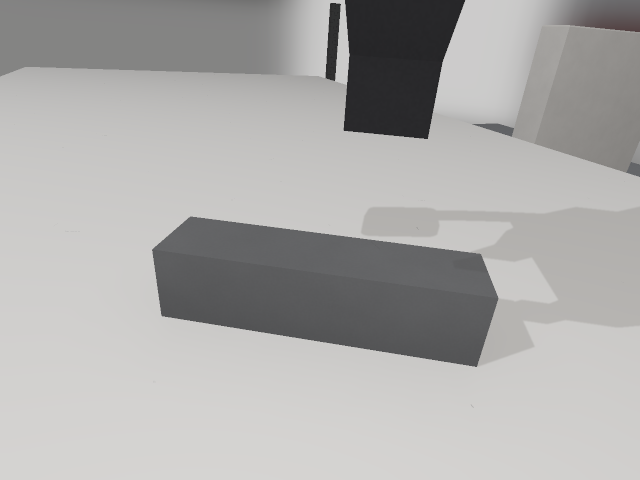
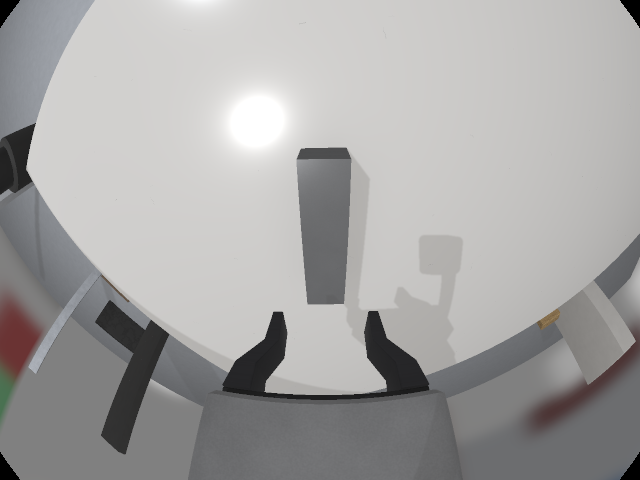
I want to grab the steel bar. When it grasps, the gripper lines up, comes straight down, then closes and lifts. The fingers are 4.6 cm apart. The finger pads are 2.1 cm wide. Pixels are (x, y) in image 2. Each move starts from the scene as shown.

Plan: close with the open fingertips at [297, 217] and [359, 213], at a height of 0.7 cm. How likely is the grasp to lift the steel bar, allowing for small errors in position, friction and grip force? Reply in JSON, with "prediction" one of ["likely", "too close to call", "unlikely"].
{"prediction": "likely"}

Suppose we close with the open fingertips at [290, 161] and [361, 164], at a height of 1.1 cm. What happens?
It swings in the fingers, since they grip too far from its center of mass.

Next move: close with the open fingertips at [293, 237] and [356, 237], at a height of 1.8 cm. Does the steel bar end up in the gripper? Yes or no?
Yes

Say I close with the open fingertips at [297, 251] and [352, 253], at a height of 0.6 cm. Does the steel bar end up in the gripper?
Yes.

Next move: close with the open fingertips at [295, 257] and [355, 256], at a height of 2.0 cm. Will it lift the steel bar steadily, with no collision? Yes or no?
Yes

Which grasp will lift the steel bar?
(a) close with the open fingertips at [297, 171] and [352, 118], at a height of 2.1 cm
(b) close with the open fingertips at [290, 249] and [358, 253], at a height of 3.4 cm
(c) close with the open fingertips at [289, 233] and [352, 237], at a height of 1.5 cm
(c)
